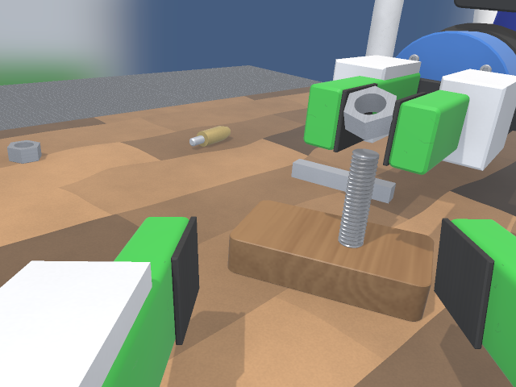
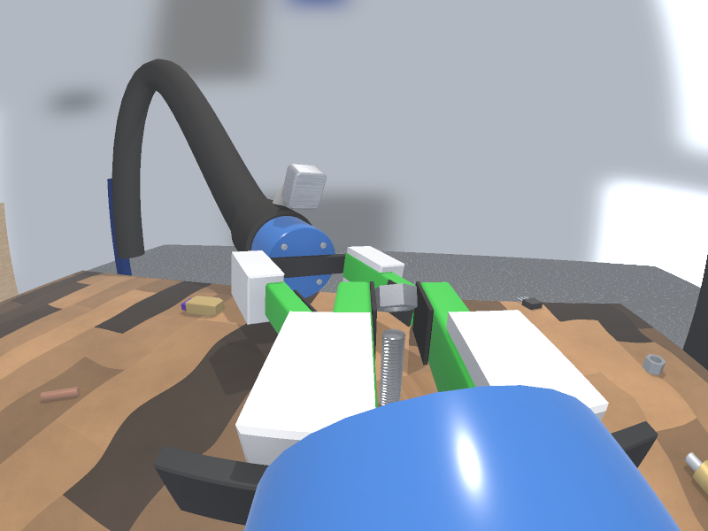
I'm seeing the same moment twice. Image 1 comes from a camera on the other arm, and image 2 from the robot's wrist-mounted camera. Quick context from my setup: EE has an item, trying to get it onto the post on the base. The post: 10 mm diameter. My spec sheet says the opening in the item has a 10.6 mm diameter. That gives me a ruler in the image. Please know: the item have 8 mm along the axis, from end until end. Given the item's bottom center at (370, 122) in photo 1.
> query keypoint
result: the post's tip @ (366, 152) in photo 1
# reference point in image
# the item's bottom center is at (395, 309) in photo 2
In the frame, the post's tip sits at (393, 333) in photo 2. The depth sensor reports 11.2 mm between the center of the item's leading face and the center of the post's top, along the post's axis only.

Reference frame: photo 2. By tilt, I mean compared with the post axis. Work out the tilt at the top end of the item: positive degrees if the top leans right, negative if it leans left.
-6°

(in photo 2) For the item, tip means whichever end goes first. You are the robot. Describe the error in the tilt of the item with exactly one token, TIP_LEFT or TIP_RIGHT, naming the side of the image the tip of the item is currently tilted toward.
TIP_RIGHT

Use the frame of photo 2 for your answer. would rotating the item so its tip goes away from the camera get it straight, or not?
yes
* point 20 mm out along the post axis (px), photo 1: (375, 97)
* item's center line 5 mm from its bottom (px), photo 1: (370, 111)
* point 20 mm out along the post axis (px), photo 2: (396, 288)
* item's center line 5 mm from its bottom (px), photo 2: (395, 297)
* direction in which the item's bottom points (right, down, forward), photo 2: [0.03, 0.96, -0.29]
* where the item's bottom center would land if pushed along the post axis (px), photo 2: (394, 333)
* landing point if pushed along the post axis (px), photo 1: (365, 152)

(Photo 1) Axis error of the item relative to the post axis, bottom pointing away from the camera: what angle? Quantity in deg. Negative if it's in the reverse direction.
31

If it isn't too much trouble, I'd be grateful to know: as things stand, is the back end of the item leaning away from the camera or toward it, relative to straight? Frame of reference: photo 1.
Toward

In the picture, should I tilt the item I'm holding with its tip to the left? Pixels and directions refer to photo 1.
Yes
